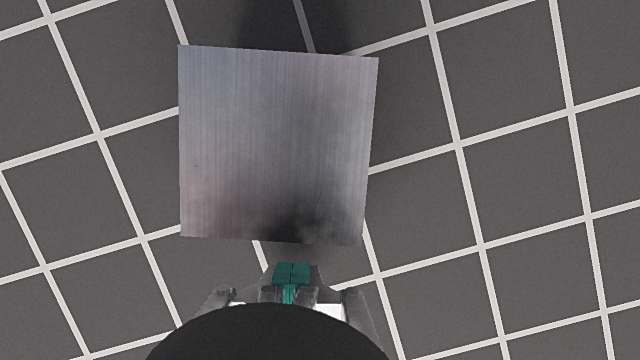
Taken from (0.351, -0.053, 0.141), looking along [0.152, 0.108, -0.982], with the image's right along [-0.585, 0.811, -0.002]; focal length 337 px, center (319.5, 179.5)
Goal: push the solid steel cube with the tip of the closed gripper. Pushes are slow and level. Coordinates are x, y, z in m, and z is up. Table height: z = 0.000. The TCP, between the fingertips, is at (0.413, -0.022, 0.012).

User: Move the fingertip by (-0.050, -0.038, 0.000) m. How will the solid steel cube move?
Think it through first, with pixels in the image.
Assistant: The push goes from (293, 285) to (287, 130).
In the image, it goes mostly up.
The center of mass is at (284, 143). Projected to the push's height, it's at (288, 140).
The push's line passes through the center of mass.
Pushing up, through the center of mass, slides it with almost no turn.
Answer: It slides along with almost no turn.
